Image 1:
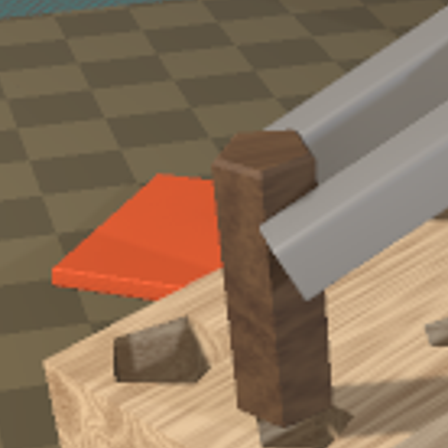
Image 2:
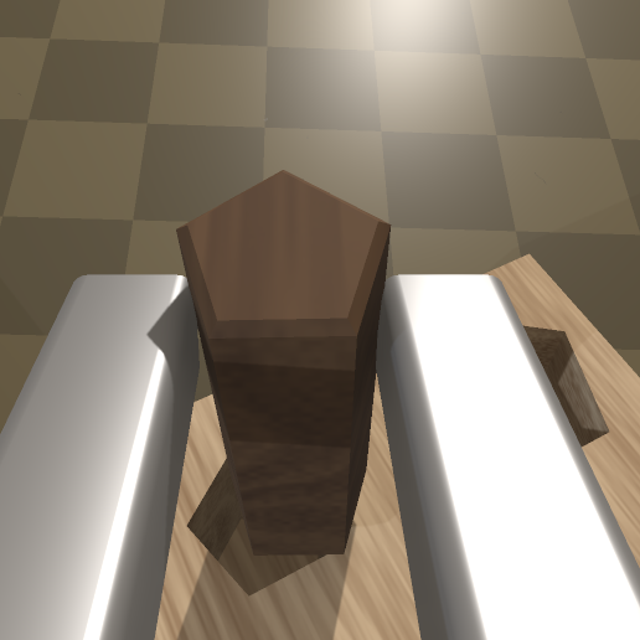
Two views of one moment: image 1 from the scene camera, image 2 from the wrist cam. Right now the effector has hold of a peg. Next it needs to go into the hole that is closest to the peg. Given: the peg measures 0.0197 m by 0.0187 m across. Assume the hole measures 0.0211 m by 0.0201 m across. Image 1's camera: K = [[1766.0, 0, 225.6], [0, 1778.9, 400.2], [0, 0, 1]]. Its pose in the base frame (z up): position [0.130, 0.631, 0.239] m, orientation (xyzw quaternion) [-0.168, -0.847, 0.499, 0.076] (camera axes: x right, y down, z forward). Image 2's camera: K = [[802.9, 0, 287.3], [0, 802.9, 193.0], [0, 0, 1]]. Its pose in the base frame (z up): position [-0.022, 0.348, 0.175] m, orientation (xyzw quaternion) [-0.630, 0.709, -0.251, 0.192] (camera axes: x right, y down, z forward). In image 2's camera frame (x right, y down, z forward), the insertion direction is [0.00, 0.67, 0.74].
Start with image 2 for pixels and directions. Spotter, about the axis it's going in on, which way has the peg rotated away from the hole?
Clockwise

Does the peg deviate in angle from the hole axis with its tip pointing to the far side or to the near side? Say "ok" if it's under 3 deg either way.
ok

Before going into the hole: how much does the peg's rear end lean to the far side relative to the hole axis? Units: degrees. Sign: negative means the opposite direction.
-1.1

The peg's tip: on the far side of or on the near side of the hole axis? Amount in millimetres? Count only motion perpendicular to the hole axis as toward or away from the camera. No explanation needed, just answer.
Far side, 1 mm

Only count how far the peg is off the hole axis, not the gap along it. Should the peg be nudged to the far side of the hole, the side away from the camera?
No

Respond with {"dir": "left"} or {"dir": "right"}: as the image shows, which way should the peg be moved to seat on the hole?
{"dir": "left"}
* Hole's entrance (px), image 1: (301, 424)
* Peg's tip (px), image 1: (286, 403)
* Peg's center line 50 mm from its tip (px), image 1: (267, 187)
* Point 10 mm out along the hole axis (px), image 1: (296, 383)
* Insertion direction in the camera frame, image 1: [0.12, 0.83, 0.55]
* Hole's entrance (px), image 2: (263, 513)
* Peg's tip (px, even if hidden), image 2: (298, 495)
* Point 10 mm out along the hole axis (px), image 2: (262, 485)
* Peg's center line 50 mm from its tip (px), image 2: (285, 299)
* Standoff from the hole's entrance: 3 mm
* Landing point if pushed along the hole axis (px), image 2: (298, 502)
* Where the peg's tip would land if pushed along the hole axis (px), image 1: (287, 413)

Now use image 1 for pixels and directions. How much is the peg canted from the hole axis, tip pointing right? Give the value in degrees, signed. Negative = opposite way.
-1.4
